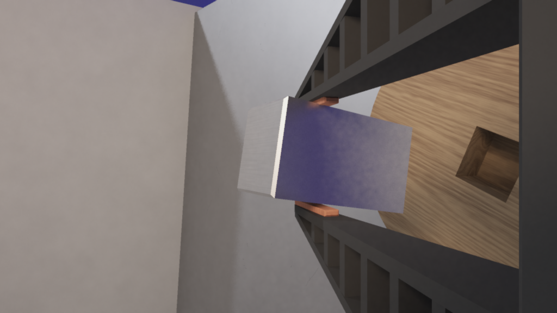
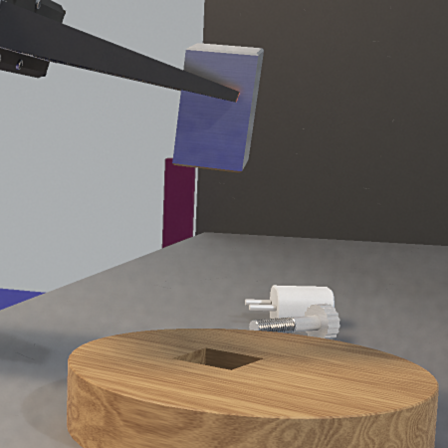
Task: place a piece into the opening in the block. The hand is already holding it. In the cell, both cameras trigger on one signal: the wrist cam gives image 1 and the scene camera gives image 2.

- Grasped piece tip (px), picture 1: (380, 169)
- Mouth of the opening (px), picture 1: (490, 163)
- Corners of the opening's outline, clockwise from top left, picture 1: (476, 125), (532, 147), (505, 202), (455, 176)
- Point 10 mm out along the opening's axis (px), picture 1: (479, 162)
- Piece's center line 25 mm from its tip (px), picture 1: (325, 159)
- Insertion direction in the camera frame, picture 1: [0.85, 0.02, 0.53]
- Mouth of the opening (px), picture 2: (218, 358)
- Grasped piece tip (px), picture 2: (210, 163)
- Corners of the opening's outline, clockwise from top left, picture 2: (171, 358), (206, 347), (264, 358), (231, 370)
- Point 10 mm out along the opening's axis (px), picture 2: (218, 337)
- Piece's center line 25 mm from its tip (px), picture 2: (218, 108)
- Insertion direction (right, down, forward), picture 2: [0.00, 0.99, 0.15]
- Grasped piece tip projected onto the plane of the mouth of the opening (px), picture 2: (202, 355)
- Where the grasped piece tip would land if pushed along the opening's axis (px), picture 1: (504, 169)

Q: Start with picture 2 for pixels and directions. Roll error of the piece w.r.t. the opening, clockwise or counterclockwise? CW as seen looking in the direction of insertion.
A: Counterclockwise

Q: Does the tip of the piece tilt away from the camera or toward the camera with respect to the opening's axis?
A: Away

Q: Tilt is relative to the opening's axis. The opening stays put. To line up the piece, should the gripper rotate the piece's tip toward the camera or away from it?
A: Rotate the tip 8° toward the camera.

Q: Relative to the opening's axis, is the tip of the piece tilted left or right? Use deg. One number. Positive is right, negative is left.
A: -5

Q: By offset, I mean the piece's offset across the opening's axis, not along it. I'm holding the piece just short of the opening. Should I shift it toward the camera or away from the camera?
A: I should shift it toward the camera.

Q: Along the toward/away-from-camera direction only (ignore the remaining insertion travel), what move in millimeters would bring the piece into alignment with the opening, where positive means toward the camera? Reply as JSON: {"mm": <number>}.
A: {"mm": 3.9}
